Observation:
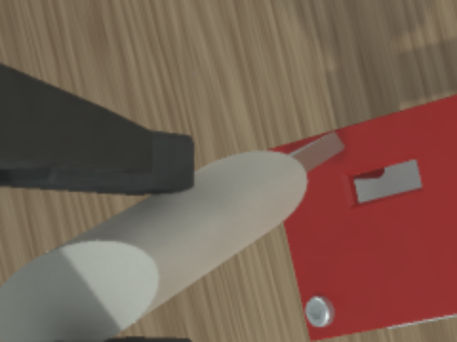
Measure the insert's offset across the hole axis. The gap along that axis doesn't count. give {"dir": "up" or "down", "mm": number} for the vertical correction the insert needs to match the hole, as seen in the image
{"dir": "down", "mm": 5.9}
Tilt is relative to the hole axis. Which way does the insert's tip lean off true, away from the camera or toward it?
Away
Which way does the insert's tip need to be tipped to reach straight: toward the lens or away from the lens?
Toward the lens, by 10°.
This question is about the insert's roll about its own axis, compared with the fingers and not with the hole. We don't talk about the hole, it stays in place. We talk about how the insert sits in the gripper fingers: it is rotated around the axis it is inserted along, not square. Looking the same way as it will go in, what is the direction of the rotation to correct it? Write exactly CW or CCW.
CW
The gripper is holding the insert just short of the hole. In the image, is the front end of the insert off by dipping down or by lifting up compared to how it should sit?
up
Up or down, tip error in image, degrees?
Up 19°
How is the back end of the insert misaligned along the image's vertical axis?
Tilted down
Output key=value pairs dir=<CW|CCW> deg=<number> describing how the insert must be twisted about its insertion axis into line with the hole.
dir=CW deg=9
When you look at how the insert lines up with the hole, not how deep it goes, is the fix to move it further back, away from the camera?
Yes
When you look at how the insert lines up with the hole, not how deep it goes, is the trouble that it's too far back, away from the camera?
No
